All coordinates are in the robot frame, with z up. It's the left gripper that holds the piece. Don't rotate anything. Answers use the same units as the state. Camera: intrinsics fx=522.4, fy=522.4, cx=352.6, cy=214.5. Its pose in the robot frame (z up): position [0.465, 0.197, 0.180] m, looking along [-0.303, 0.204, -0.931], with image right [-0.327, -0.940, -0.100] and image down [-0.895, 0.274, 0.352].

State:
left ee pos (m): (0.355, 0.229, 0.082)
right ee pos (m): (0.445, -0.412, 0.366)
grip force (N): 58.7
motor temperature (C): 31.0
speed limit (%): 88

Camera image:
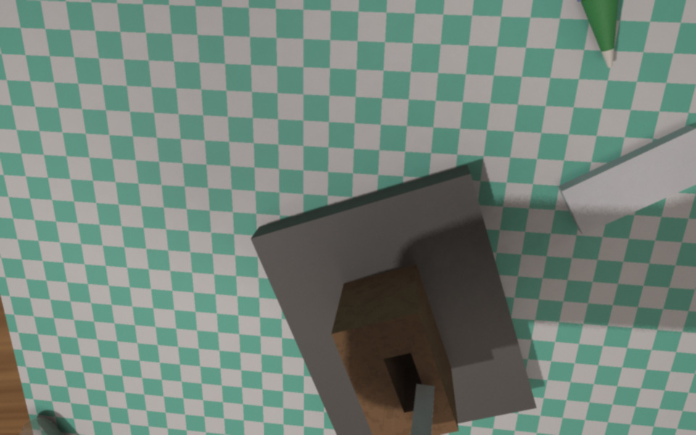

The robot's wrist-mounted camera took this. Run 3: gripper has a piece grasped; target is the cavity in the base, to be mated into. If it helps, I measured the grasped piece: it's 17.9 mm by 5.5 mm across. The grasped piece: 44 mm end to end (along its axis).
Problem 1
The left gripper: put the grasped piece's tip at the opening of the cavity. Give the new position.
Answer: (0.363, 0.232, 0.079)
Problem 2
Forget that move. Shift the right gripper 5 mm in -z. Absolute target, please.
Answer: (0.445, -0.412, 0.361)
